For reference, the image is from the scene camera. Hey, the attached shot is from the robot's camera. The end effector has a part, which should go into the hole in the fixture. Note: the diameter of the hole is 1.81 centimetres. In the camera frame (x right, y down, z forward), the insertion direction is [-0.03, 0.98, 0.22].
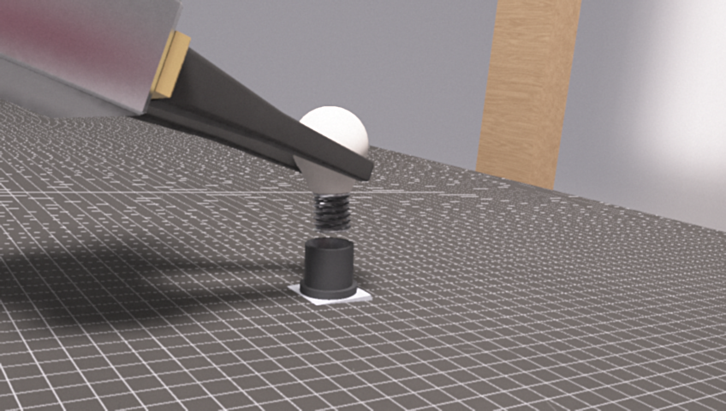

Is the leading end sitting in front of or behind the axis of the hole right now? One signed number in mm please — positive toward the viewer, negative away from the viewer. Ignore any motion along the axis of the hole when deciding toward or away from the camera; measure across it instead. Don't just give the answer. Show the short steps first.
Leading end at (332, 230), hole at (329, 243)
Gap along the axis ≈ 5.6 mm
Pushed straight in, it lands at (332, 242)
Its miss has a component of 0.9 px away from the viewer
Scale that way ≈ 0.61 px/mm
Offset = 0.9 / 0.61 = 1.5 mm
Final answer: -1.5

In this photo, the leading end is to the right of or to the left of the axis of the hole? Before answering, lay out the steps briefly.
Leading end at (332, 230), hole at (329, 243)
Gap along the axis ≈ 5.6 mm
Pushed straight in, it lands at (332, 242)
Its miss has a component of 2.6 px to the right
Scale that way ≈ 2.28 px/mm
Offset = 2.6 / 2.28 = 1.1 mm
Final answer: right

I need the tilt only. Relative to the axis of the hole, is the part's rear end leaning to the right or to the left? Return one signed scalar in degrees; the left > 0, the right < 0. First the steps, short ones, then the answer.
Leading end at (332, 230)
50 mm back along its center line: (329, 115)
If it were straight, that would be at (335, 116)
The difference has a component of 6.3 px to the left
At about 2.34 px/mm, that's 6.3 / 2.34 = 2.7 mm
Its rear end leans asin(2.7 / 50) = 3° that way, so its leading end points to the right
Final answer: 3

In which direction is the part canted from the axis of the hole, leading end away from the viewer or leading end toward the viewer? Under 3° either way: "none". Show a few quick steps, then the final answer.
If it were straight, the part would be seen about 76° from end-on
It's seen about 81° from end-on
Its rear end leans 81 - 76 = 5° away from the viewer, so its leading end points toward the viewer
Final answer: toward
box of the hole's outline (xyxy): [308, 238, 350, 249]
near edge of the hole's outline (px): (329, 249)
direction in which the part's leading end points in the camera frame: [0.02, 0.99, 0.12]
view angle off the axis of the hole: 75°
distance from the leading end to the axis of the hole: 1.9 mm
